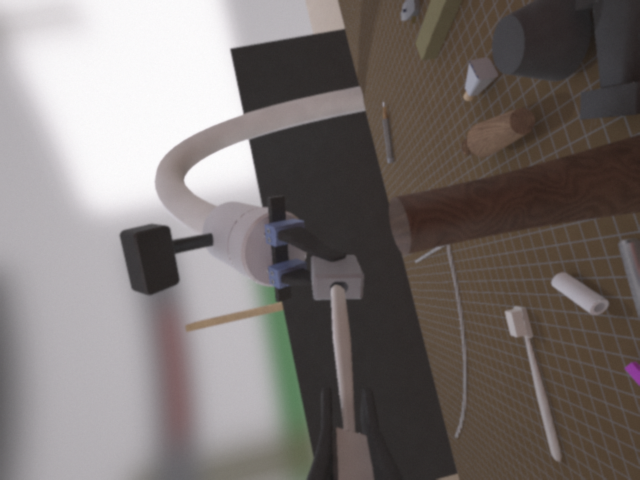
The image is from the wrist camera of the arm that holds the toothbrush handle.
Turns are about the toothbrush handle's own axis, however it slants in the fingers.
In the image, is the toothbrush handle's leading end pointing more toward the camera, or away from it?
away

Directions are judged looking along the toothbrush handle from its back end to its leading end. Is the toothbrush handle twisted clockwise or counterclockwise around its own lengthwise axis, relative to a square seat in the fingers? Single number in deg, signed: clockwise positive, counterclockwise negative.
19

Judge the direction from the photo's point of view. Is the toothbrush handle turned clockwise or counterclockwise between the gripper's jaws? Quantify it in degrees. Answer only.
clockwise, 19°

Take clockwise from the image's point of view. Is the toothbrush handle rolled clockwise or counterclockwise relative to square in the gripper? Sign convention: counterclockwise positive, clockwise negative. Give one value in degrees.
-19
